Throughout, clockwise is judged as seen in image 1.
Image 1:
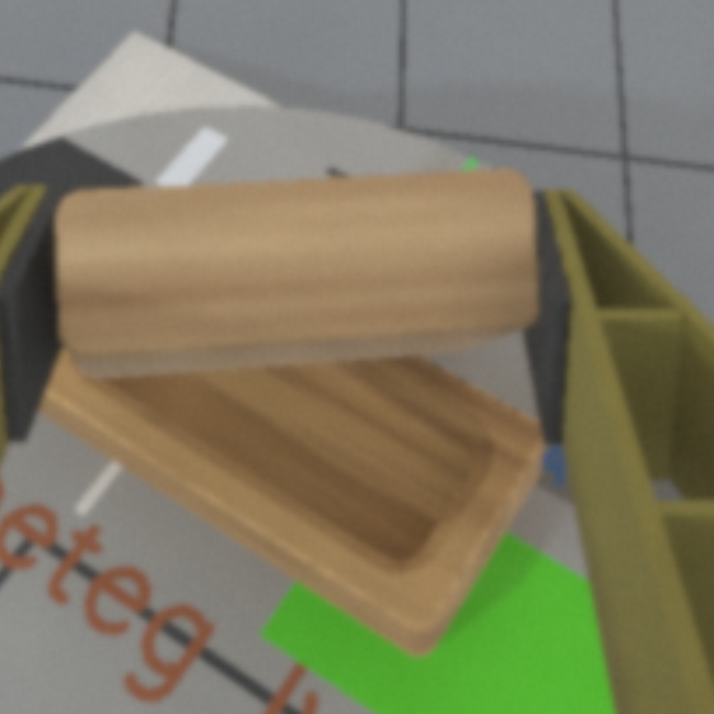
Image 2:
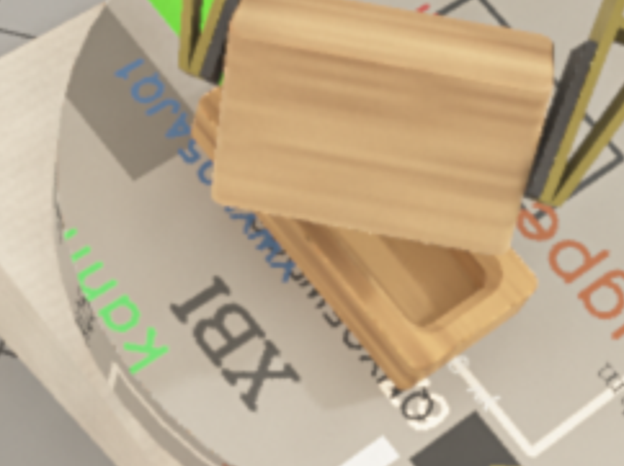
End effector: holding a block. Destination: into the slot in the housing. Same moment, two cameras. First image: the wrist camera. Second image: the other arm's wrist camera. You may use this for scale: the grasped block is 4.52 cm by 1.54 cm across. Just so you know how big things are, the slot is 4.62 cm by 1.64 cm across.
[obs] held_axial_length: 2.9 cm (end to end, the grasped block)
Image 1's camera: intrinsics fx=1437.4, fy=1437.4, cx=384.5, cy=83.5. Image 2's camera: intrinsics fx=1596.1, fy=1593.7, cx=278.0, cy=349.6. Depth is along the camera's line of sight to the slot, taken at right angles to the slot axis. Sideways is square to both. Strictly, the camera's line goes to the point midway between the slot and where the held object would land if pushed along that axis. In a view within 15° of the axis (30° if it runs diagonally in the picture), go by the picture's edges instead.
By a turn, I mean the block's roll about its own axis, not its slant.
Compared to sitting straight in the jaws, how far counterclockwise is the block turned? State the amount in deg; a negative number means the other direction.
5

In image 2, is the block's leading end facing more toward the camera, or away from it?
away
